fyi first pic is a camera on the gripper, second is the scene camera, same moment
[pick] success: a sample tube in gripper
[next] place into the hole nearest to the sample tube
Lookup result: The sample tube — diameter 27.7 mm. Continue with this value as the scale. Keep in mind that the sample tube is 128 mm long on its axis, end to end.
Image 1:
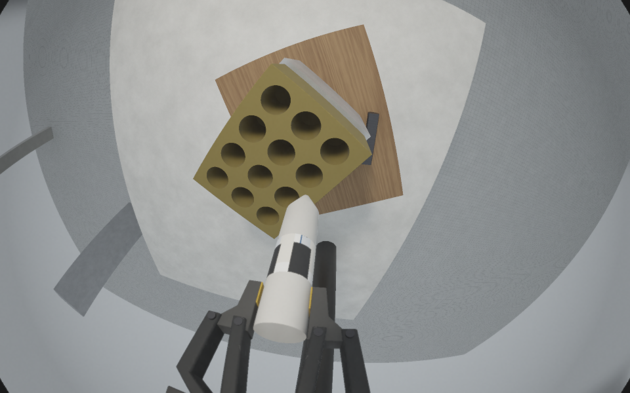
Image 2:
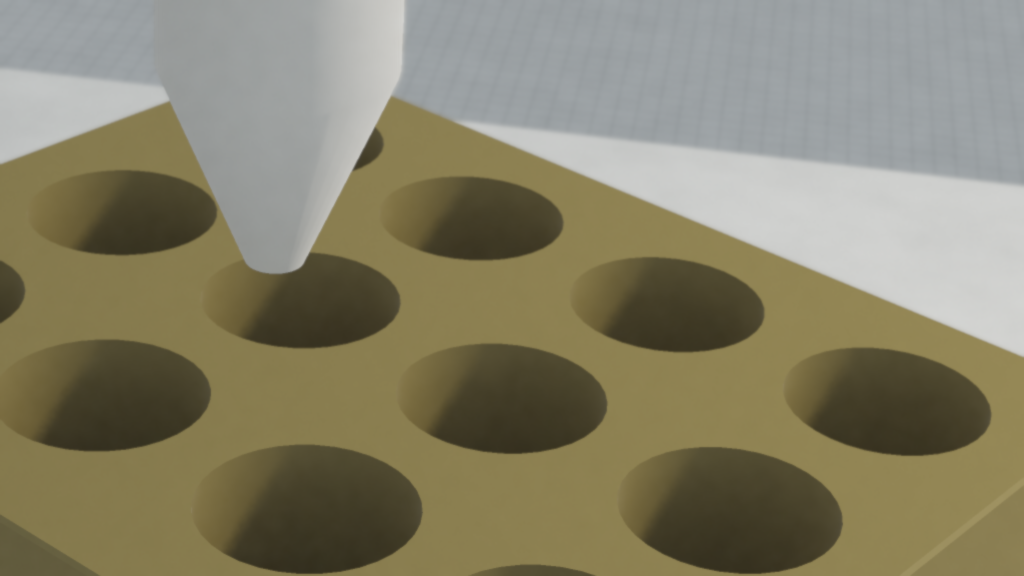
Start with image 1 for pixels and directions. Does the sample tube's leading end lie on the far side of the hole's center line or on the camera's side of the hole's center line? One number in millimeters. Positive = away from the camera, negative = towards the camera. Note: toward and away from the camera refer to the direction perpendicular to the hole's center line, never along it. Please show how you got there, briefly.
Image 1: tip at [305, 198], hole at [309, 176]
Image 2: tip at [274, 259], hole at [307, 506]
Let g be the gap along the axis, d the offset away from image 1's camera, and s the offset to the right in image 1
s ≈ 1.0 mm
In image 1 it looks 20.4 mm out along the axis: 0.47 g + 0.88 d = 20.4
In image 2 it looks 28.8 mm out along the axis: 0.83 g + 0.11 d - 0.55 s = 28.8
Solving: g = 34.7 mm, d = 4.6 mm
Final answer: 4.6
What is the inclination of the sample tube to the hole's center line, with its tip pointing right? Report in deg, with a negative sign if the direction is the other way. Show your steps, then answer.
Tip at [305, 198]
50 mm back along its center line: [298, 234]
If it were straight, that would be at [298, 234]
The difference has a component of 0.0 px left
At about 1.35 px/mm, that's 0.0 / 1.35 = 0.0 mm
Its rear end leans asin(0.0 / 50) = 0° that way
Final answer: 0
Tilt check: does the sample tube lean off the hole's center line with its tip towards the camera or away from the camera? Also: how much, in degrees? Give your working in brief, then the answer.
Tip at [305, 198]
50 mm back along its center line: [298, 234]
If it were straight, that would be at [298, 234]
The difference has a component of 0.0 px towards the camera
At about 0.98 px/mm, that's 0.0 / 0.98 = 0.0 mm
Its rear end leans asin(0.0 / 50) = 0° that way
Final answer: 0°
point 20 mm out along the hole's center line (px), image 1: [307, 185]
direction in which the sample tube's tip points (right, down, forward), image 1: [0.08, -0.54, 0.84]
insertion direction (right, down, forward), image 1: [0.08, -0.54, 0.84]
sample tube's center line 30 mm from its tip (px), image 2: [279, 22]
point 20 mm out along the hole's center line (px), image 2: [311, 368]
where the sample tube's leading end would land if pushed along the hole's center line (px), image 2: [269, 506]
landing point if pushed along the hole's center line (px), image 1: [309, 180]
